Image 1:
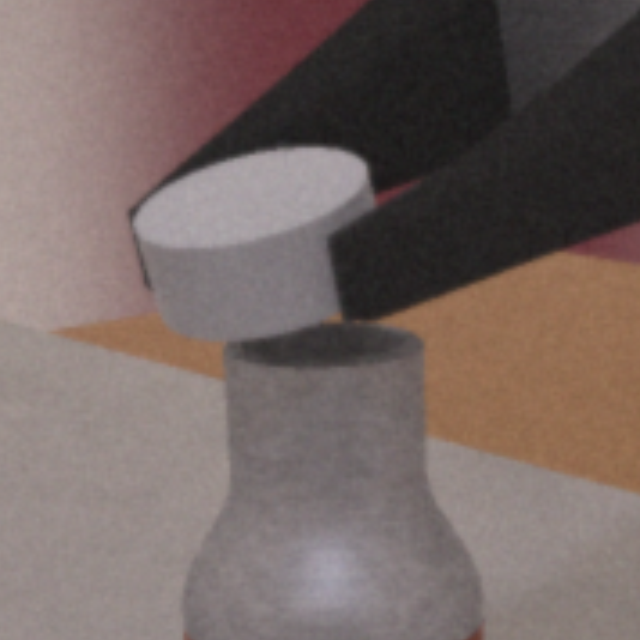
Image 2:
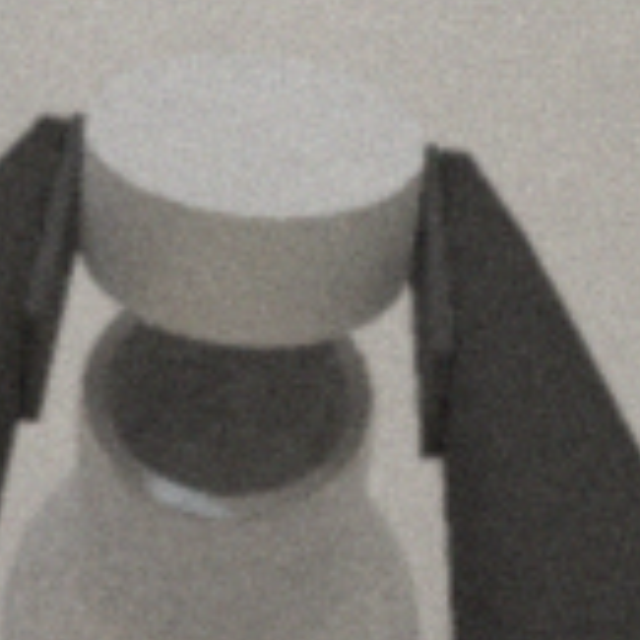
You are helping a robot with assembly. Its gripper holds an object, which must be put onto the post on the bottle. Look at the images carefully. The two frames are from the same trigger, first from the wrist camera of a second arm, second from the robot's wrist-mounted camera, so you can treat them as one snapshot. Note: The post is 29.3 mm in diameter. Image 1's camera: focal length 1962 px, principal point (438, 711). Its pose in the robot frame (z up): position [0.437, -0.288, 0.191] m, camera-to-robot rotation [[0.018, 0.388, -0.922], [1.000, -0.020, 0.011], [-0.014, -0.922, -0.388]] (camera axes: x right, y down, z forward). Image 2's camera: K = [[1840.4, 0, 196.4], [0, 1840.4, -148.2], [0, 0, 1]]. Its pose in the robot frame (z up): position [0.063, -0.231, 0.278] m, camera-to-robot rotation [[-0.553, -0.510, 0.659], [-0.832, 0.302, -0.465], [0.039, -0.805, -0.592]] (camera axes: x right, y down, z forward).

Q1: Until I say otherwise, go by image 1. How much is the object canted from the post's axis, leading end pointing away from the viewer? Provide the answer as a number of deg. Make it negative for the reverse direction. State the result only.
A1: 12
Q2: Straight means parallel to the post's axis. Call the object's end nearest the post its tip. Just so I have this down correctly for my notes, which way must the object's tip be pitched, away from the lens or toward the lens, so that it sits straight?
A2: Toward
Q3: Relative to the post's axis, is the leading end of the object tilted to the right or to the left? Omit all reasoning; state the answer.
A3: right
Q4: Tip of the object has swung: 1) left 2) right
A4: 2
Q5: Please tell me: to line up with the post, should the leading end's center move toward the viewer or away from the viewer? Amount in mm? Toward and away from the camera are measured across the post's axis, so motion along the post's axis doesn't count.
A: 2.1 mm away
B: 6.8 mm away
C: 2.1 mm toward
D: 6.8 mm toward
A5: B
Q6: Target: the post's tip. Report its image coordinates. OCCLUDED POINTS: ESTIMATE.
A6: (323, 341)
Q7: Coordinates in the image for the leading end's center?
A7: (274, 287)
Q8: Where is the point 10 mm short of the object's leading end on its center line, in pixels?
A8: (256, 220)
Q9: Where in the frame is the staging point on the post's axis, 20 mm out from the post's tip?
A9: (318, 200)
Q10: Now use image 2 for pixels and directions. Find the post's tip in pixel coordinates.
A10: (227, 389)
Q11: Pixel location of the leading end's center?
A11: (243, 250)
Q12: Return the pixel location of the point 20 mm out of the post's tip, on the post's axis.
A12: (238, 250)
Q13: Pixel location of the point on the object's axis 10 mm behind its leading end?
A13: (251, 161)
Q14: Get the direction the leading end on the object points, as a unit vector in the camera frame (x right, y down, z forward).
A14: [-0.07, 0.94, 0.34]
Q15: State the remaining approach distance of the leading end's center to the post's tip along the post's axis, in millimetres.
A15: 9.2 mm
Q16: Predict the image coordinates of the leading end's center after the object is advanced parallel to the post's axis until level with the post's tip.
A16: (238, 312)
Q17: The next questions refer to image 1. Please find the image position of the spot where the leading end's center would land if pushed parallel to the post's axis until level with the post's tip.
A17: (277, 352)
